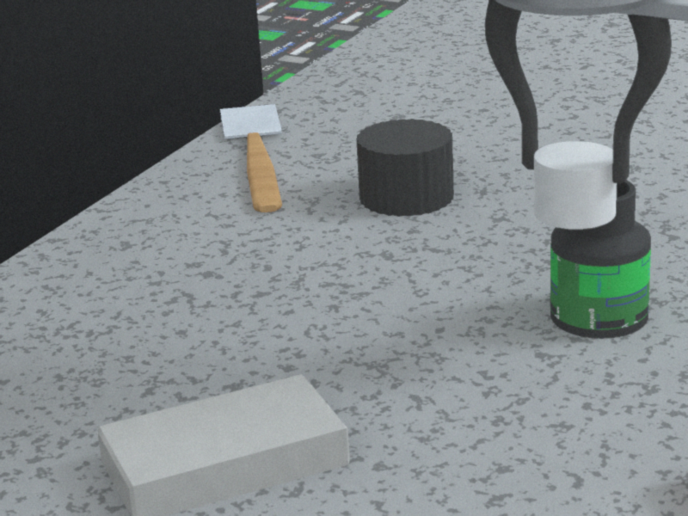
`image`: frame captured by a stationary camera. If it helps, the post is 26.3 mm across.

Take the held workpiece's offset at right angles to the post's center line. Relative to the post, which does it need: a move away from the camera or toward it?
away
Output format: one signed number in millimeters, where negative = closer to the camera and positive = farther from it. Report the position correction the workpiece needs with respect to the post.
26
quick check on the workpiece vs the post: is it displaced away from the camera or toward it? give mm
toward the camera, 26 mm
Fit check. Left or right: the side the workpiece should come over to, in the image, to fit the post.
Right
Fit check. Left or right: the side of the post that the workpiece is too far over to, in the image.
Left
